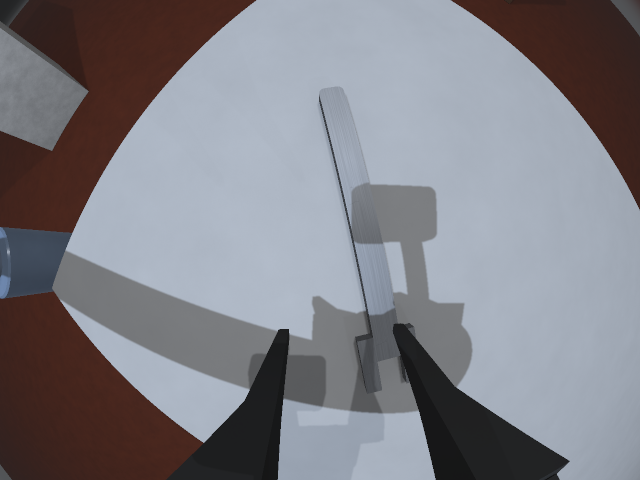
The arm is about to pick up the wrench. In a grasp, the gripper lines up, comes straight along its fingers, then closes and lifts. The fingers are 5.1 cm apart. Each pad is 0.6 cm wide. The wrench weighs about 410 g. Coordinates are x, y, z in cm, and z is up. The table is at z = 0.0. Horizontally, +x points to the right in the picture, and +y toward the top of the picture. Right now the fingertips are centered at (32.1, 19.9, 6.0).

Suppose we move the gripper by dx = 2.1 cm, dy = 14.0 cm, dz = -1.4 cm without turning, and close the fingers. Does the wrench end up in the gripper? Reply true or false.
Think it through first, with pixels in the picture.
Open fingertips: (329, 81) and (410, 85)
Their height above the table: 4.5 cm
Way in: clear.
Between the pads: nothing. They close 3.6 cm short of it.
Answer: false

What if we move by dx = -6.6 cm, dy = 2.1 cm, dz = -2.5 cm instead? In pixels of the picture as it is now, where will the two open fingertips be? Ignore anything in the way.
(186, 279) and (266, 279)

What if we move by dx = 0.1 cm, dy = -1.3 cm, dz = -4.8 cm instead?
(299, 330) and (375, 326)

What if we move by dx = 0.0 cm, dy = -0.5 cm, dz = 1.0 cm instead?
(287, 350) and (398, 344)

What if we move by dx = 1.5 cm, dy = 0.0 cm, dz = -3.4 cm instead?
(319, 316) and (401, 311)
